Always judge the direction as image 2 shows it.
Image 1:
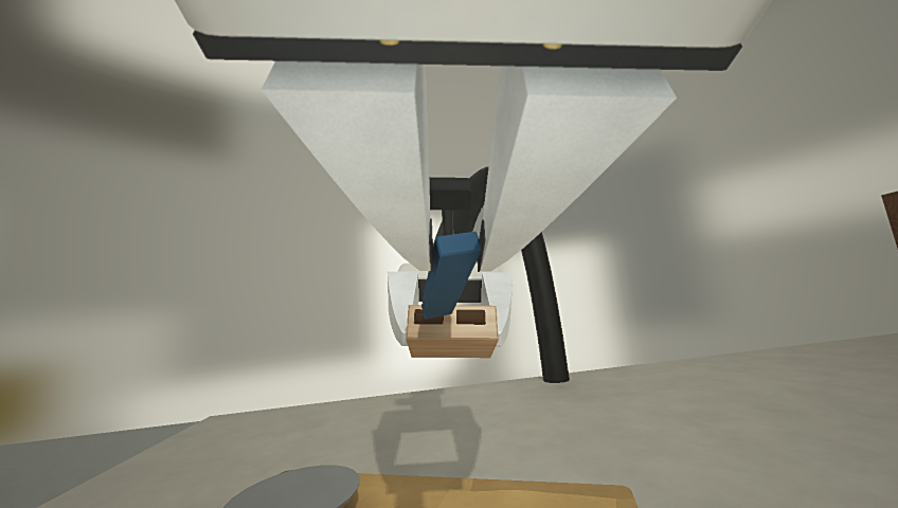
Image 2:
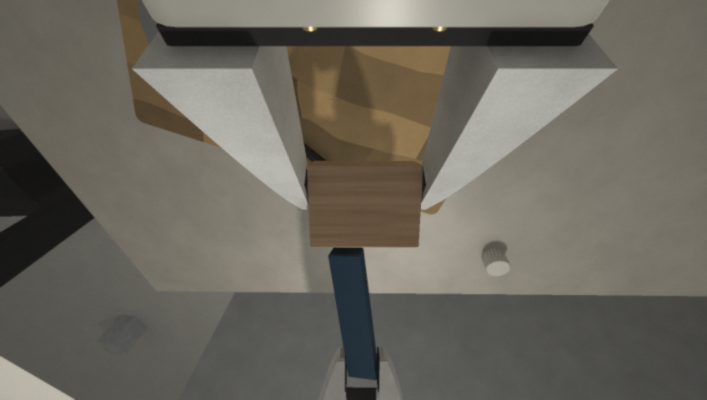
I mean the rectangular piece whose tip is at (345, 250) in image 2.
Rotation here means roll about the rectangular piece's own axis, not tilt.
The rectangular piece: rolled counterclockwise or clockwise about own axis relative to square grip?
Clockwise
